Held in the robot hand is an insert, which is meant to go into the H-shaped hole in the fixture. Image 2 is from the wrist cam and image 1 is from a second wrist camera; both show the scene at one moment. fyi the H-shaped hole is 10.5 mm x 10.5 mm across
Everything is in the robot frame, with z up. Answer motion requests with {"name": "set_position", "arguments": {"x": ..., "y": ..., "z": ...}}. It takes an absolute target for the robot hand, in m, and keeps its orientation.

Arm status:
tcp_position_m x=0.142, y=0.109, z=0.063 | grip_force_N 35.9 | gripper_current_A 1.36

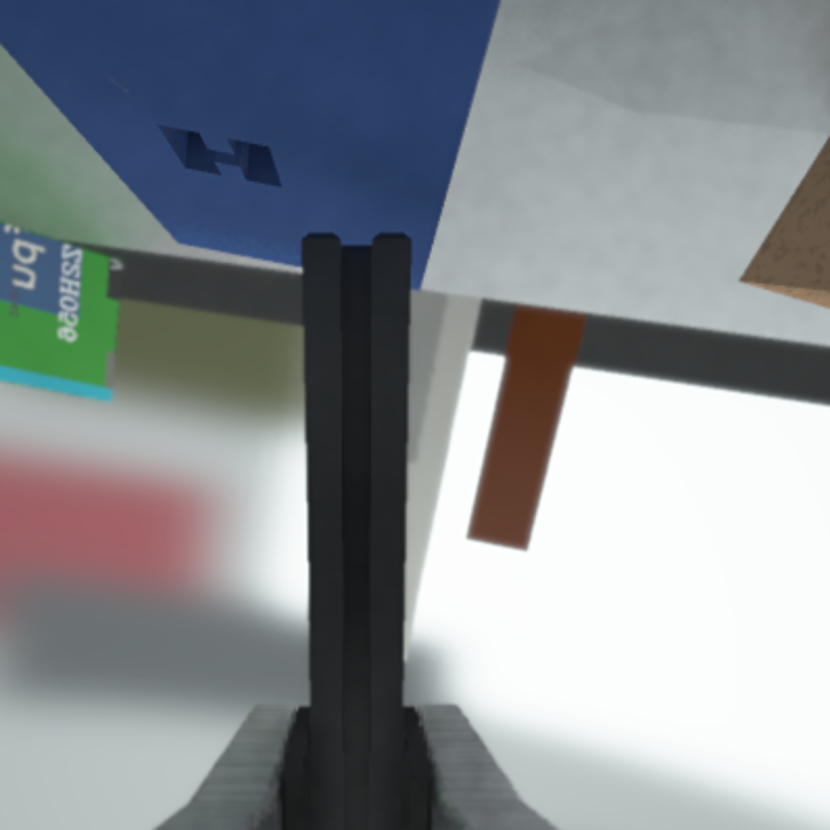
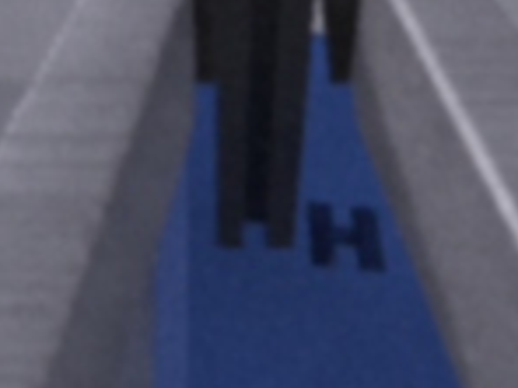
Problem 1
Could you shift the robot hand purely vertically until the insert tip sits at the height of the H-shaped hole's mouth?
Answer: {"name": "set_position", "arguments": {"x": 0.142, "y": 0.109, "z": 0.057}}

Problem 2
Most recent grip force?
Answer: 35.9 N

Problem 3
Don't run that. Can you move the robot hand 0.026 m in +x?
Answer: {"name": "set_position", "arguments": {"x": 0.168, "y": 0.109, "z": 0.063}}
